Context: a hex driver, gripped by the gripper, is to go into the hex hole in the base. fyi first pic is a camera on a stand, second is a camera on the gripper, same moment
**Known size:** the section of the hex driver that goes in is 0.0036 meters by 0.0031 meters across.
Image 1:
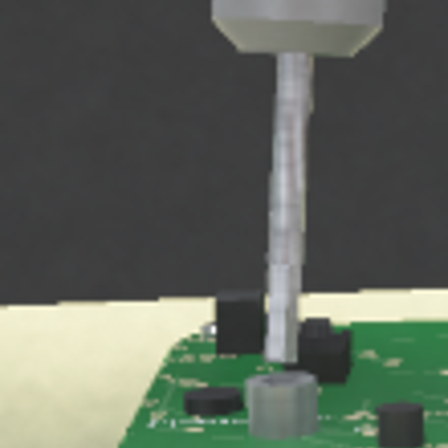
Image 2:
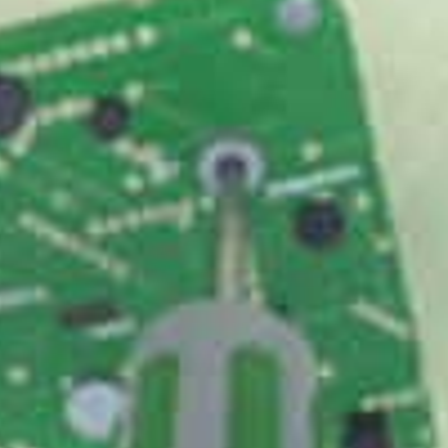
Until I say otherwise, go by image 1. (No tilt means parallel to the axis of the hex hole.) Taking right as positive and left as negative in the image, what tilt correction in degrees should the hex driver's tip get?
7°
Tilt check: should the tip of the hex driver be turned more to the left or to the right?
right
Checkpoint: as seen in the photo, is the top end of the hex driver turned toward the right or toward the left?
right
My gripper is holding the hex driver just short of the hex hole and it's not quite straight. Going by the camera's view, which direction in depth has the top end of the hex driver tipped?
Away from the camera
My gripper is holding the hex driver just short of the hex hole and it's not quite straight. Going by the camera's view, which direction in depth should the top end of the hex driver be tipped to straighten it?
Toward the camera
